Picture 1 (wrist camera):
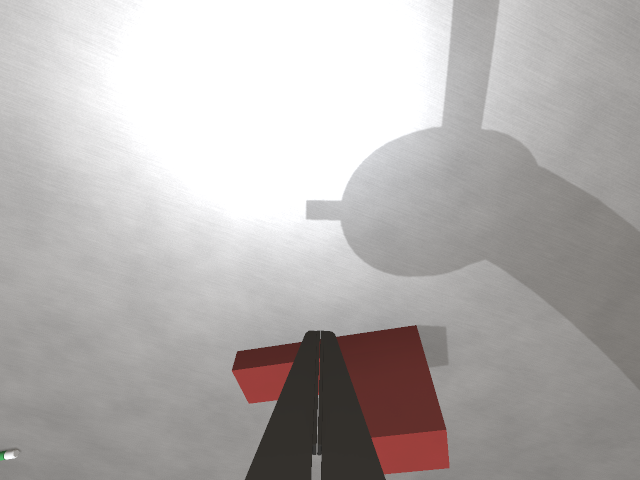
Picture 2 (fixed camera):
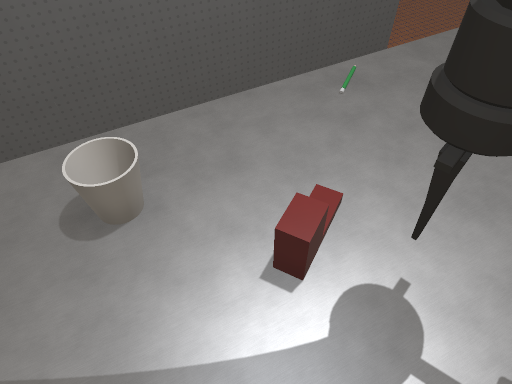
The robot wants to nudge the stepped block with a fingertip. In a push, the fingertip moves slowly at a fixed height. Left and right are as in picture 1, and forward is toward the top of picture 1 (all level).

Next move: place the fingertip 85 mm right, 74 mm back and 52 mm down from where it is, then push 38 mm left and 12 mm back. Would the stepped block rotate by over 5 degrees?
No
